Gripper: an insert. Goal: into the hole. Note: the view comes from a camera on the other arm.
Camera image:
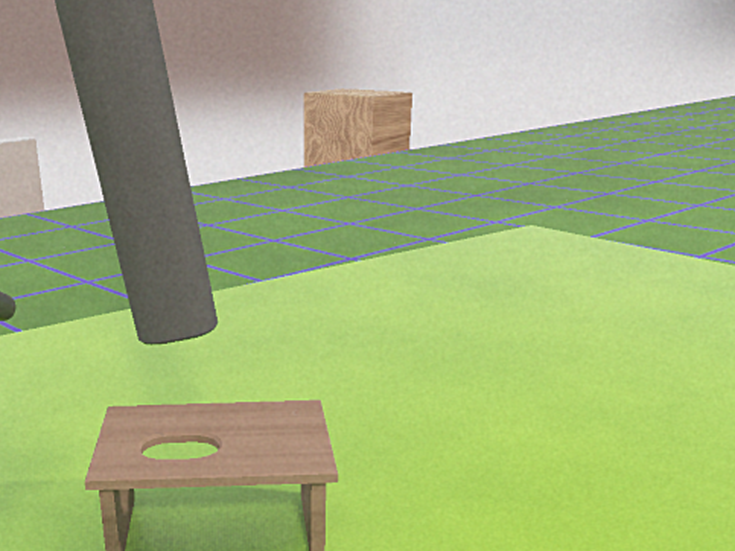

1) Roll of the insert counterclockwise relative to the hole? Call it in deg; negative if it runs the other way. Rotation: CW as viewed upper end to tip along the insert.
0

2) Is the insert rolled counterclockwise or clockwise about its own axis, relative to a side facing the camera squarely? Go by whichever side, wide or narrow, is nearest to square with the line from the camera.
Clockwise

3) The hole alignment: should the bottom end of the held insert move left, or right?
Left

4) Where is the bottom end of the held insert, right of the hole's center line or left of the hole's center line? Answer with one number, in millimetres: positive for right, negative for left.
1

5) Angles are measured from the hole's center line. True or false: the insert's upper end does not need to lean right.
false

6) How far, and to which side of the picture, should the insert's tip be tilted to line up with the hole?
9° to the left

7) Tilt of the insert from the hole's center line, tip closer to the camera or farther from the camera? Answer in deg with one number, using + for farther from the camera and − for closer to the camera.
-1
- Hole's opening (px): [179, 444]
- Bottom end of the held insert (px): [178, 333]
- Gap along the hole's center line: 25 mm
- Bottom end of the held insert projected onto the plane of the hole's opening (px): [185, 444]
